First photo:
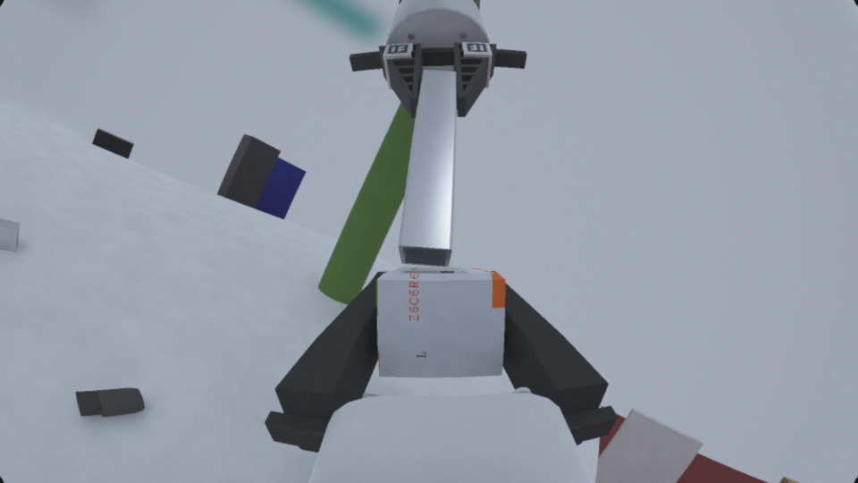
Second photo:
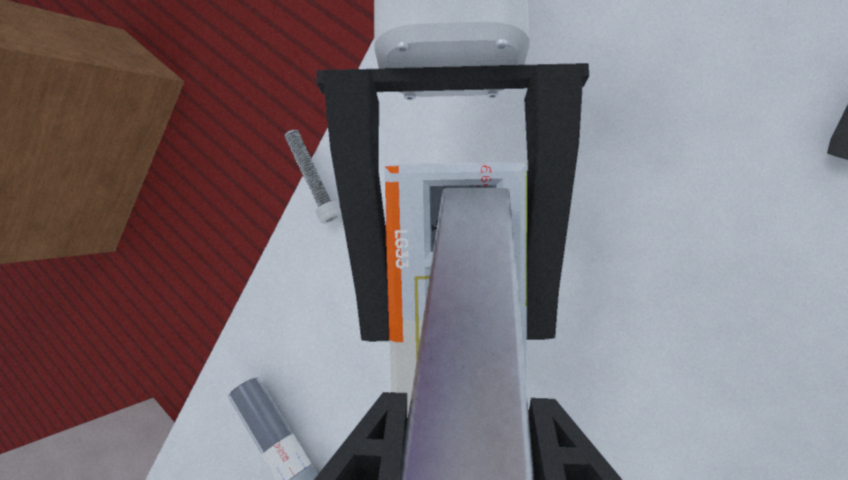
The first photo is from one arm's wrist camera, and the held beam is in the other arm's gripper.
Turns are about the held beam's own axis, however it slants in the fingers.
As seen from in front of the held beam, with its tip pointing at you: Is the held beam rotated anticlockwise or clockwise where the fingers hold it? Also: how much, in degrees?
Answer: clockwise, 3.5°

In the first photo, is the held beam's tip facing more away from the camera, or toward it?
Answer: toward

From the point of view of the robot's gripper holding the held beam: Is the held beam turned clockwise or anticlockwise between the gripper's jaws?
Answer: anticlockwise
